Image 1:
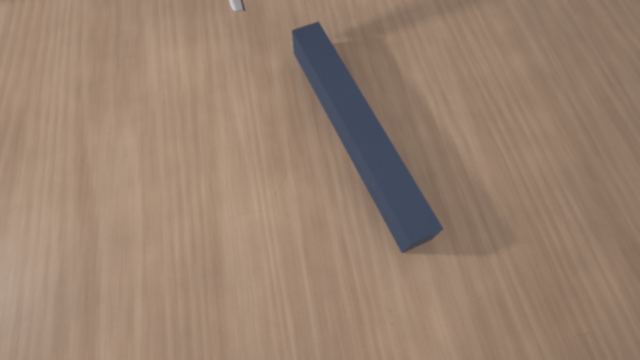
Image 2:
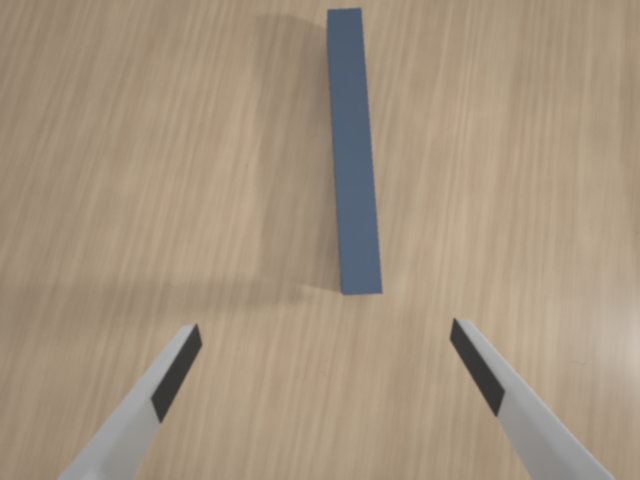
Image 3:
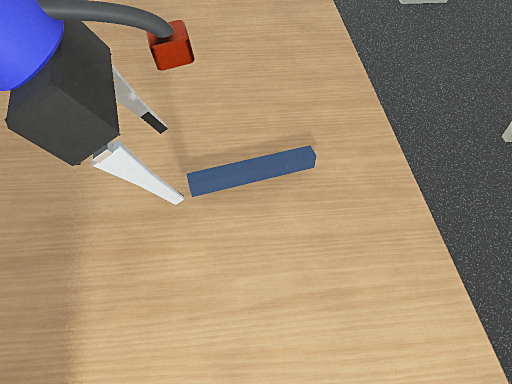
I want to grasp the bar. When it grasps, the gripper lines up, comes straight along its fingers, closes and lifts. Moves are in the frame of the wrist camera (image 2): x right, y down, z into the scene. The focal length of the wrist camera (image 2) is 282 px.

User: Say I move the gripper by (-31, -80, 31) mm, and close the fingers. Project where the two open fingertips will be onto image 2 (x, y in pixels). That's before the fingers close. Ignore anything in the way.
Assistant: (166, 160) and (362, 154)

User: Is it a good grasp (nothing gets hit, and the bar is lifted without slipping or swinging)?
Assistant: No.
